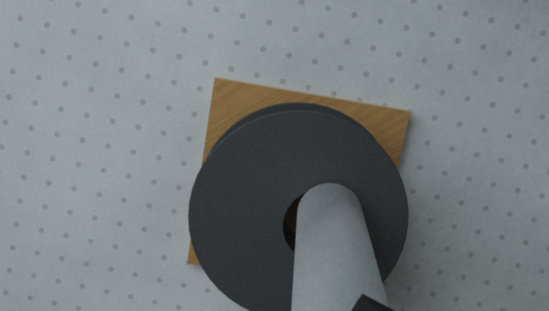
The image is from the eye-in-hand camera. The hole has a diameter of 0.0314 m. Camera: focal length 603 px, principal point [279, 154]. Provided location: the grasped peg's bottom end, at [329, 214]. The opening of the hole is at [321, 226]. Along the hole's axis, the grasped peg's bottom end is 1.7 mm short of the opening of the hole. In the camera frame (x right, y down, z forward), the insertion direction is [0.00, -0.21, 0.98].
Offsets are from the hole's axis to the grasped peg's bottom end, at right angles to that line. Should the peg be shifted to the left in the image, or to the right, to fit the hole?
It should be shifted to the left.
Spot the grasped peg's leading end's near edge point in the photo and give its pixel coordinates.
[322, 183]
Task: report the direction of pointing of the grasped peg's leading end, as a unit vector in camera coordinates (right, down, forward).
[0.05, -0.22, 0.97]
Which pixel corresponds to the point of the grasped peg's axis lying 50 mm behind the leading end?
[334, 264]
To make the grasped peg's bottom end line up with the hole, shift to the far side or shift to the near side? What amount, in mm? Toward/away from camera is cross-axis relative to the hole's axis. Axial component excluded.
Far side, 5 mm
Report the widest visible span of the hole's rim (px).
78 px
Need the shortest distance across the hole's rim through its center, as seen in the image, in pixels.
73 px
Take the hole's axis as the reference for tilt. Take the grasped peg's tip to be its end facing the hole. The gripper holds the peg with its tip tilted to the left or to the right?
The tip is tilted to the right.
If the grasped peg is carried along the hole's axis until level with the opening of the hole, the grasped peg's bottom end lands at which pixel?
[329, 212]
